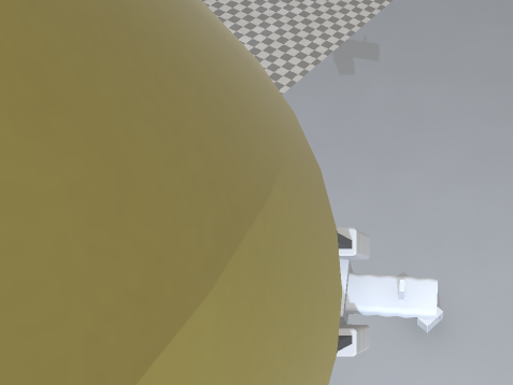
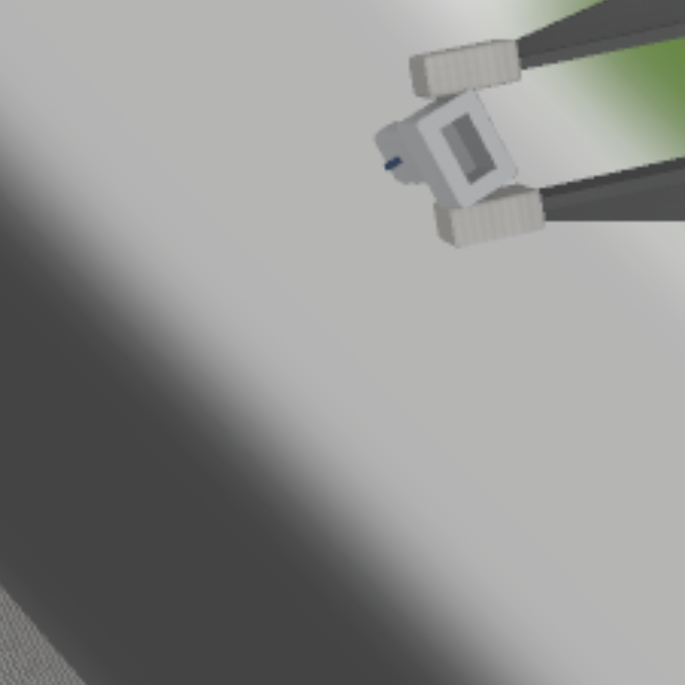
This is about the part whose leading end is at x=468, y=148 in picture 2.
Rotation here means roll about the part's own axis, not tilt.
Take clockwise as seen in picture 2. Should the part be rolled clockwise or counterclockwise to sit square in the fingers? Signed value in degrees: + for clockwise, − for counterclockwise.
18
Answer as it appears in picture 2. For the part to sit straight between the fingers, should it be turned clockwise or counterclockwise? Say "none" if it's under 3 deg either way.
Clockwise
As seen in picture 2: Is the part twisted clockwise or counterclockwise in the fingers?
Counterclockwise
